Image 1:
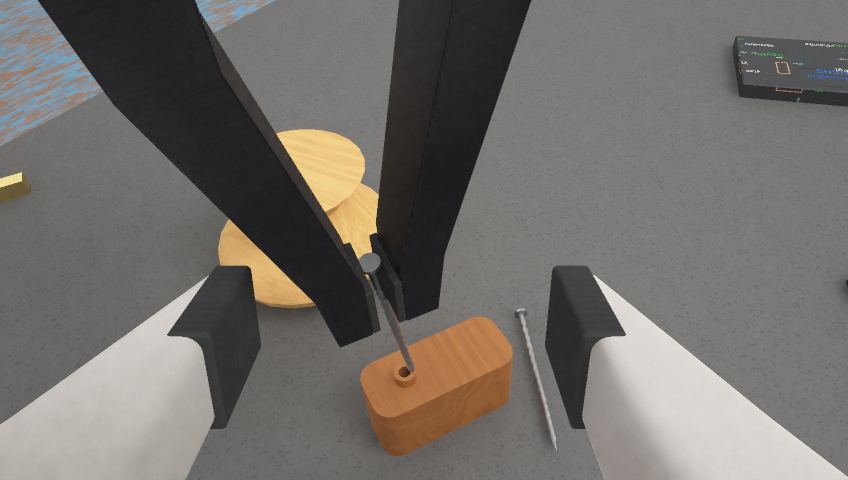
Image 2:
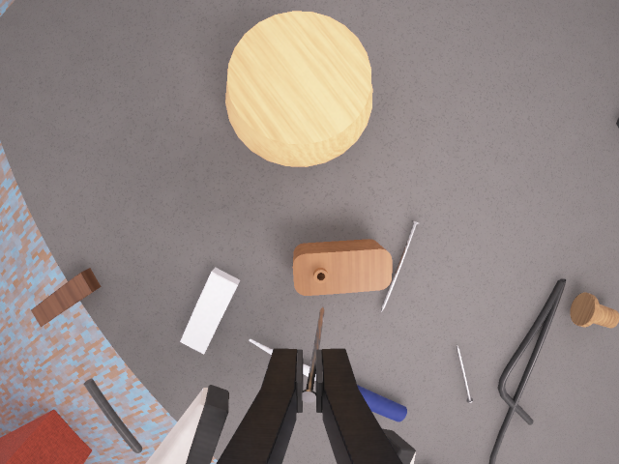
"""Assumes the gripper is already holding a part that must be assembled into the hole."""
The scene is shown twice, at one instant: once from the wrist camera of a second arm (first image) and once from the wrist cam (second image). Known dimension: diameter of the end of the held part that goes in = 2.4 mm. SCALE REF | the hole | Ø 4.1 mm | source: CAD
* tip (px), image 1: (413, 372)
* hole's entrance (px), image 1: (404, 371)
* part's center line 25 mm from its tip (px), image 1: (398, 334)
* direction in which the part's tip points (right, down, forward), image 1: [0.15, 0.58, 0.80]
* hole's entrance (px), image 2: (321, 276)
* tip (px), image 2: (322, 307)
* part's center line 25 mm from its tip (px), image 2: (318, 336)
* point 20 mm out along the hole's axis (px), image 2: (324, 290)
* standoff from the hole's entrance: 14.5 mm
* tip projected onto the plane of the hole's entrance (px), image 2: (320, 296)
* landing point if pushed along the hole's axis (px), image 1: (416, 397)
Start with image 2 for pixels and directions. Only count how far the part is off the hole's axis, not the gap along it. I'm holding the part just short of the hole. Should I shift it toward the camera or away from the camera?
I should shift it toward the camera.
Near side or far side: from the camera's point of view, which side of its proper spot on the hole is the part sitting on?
Far side
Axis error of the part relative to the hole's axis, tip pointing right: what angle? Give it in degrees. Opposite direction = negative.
9
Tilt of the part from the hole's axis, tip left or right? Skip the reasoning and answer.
right
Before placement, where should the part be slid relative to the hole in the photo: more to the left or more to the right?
It should be slid more to the right.
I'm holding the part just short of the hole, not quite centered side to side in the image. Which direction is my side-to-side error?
Leftward.
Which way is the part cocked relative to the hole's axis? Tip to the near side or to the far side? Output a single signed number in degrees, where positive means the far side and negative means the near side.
-5
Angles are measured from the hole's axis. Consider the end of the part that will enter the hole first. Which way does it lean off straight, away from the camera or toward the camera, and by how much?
Toward the camera, 5°
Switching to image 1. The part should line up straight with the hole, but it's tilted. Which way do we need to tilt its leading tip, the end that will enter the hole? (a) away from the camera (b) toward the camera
b
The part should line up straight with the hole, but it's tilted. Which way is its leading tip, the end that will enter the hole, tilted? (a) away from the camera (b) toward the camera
a
